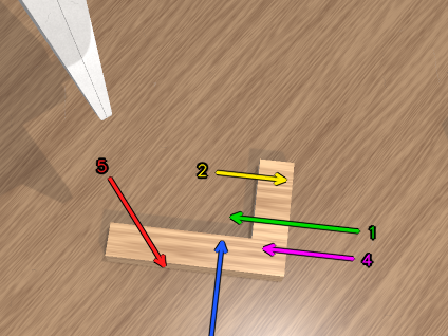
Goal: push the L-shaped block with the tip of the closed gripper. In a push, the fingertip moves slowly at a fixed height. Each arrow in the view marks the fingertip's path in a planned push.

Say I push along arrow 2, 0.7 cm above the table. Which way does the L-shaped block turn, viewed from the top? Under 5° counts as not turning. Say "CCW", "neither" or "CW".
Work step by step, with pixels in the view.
The push goes from (217, 172) to (284, 179).
In the view, it goes mostly right.
The center of mass is at (221, 236).
The push's line passes above the center of mass.
Pushing right, above the center of mass, turns it clockwise.
Answer: CW
